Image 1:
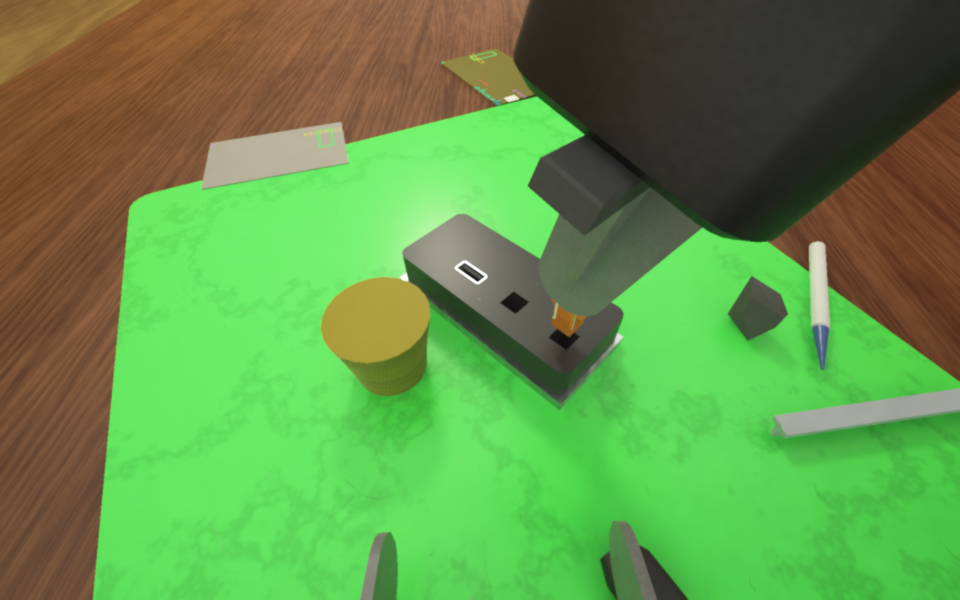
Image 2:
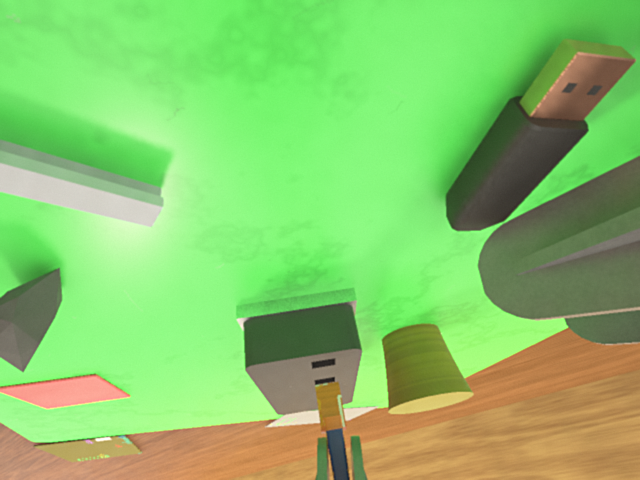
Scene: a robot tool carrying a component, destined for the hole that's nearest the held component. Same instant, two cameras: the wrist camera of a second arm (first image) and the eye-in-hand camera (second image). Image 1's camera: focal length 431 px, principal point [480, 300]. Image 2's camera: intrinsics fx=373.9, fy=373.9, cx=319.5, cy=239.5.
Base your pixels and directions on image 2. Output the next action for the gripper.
It's lined up and straight, so guide it straight in.

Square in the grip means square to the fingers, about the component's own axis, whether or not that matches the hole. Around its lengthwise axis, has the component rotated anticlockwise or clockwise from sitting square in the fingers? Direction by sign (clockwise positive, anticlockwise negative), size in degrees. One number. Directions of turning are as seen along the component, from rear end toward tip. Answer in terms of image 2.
1
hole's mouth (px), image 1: [564, 336]
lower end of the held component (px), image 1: [566, 324]
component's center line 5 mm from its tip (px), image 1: [568, 315]
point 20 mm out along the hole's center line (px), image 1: [572, 300]
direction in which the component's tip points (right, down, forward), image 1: [0.02, 0.65, 0.76]
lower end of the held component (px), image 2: [327, 386]
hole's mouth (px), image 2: [323, 363]
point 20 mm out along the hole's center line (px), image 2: [333, 428]
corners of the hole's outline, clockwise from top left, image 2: [311, 362], [335, 358], [335, 365], [312, 368]
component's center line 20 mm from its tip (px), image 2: [337, 455]
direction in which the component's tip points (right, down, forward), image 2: [-0.15, -0.82, 0.56]
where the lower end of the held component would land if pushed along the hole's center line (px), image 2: [323, 363]
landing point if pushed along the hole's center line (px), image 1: [564, 336]

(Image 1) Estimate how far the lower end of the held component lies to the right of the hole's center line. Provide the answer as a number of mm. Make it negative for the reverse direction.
0
